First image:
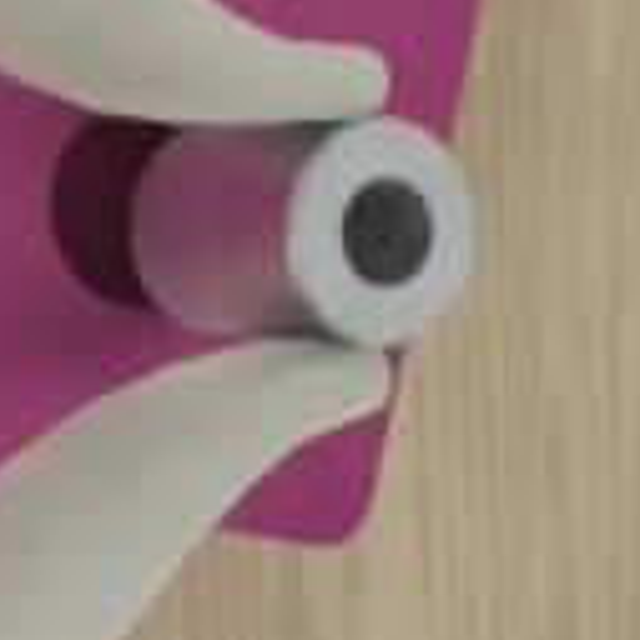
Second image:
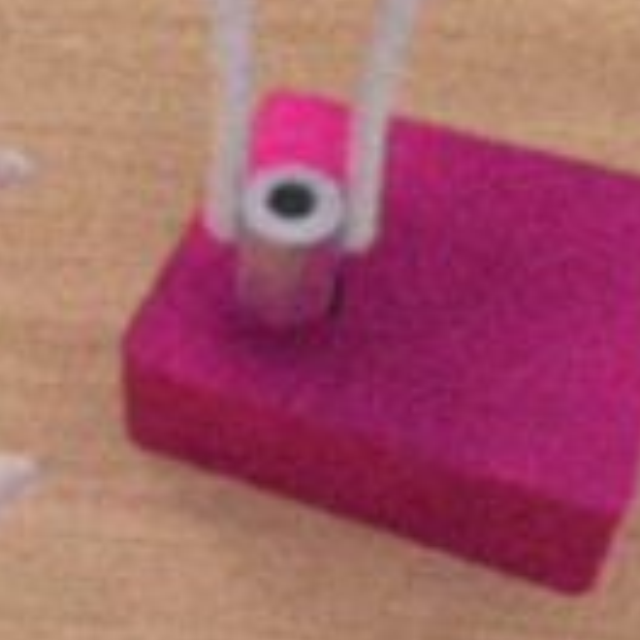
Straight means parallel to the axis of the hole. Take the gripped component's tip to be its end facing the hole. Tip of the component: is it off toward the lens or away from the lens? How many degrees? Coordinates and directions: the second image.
Away from the lens, 5°
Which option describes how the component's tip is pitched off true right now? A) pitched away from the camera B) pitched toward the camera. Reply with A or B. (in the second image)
A
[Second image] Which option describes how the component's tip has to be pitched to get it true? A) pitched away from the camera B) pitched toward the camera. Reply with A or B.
B
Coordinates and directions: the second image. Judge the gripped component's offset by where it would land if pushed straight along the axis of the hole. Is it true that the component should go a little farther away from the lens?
Yes
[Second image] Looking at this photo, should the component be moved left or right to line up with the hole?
It should be moved right.
